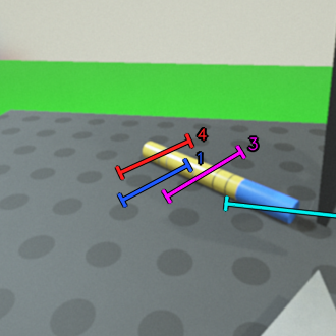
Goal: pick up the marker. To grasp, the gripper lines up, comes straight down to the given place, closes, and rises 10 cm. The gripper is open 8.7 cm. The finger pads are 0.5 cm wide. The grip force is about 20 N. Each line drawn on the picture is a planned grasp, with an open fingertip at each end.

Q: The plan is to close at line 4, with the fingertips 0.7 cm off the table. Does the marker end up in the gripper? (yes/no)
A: yes
